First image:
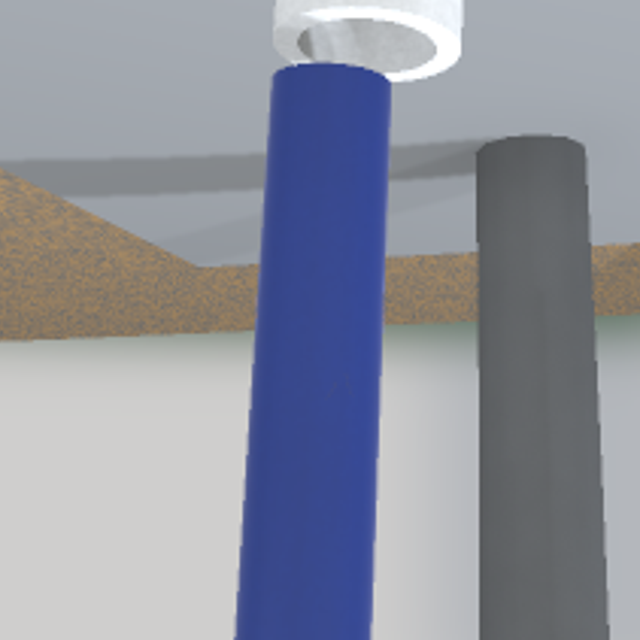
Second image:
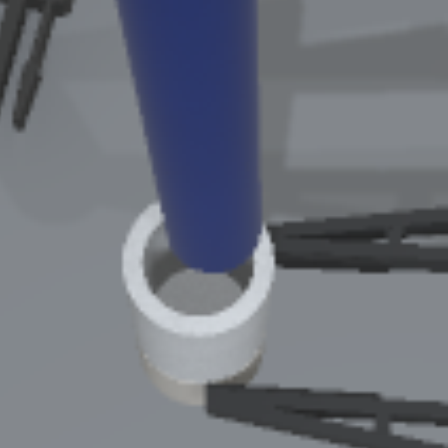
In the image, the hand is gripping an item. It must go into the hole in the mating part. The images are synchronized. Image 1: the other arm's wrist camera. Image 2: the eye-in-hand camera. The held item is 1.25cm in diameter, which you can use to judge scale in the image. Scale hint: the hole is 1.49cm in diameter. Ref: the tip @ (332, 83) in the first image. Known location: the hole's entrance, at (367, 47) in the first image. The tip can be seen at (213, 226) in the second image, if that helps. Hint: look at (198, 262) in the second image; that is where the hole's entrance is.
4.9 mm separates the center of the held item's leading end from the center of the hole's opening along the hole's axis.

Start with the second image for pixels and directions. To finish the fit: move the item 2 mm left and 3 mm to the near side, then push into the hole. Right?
No. Swing the item's rear end 2 deg right, pivoting on its tip. Then make that move, and push it straight in.
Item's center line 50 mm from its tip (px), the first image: (305, 598)
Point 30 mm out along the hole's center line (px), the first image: (352, 329)
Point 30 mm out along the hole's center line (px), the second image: (195, 178)
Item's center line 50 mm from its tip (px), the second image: (193, 52)
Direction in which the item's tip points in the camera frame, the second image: [0.02, 0.21, 0.98]
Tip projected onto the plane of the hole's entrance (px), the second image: (213, 239)
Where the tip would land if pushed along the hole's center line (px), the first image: (334, 40)
